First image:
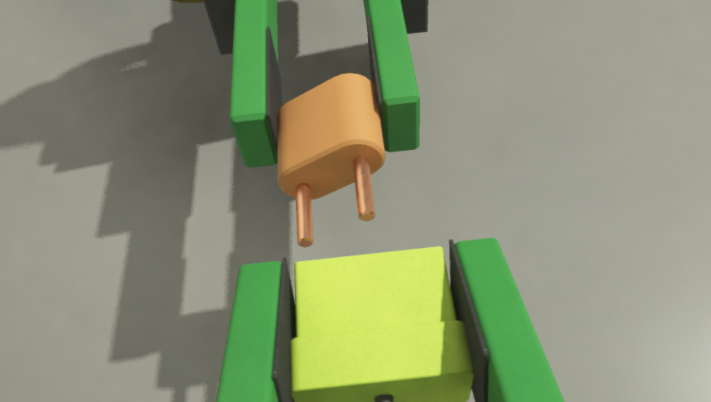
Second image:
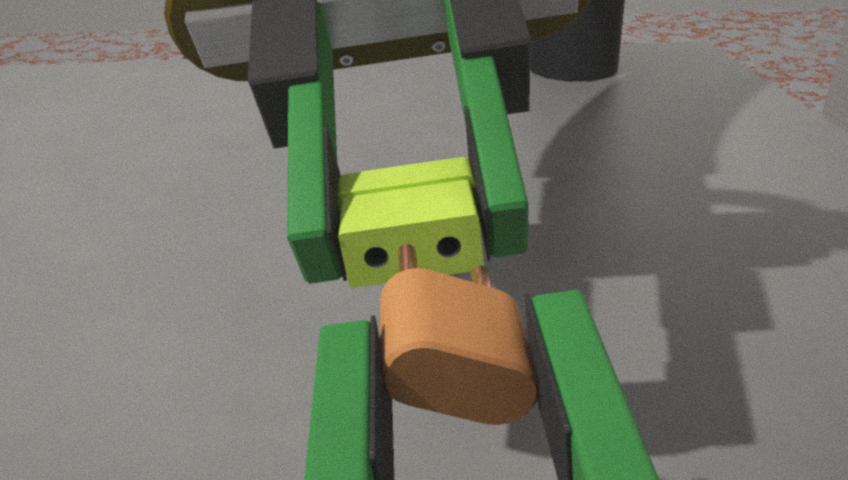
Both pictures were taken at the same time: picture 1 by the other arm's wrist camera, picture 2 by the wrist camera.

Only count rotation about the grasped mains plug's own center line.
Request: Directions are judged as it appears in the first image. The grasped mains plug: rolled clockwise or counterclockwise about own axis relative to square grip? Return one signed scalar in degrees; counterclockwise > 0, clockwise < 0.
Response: 28
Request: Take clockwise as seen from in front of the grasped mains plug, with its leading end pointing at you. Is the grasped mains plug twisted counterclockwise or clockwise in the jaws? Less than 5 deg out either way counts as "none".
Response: counterclockwise
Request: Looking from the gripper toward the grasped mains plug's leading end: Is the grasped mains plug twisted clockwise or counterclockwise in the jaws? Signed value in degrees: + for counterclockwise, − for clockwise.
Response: -28
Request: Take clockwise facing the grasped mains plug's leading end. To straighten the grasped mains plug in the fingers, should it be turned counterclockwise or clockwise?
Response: clockwise
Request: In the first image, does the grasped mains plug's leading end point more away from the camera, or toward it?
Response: toward
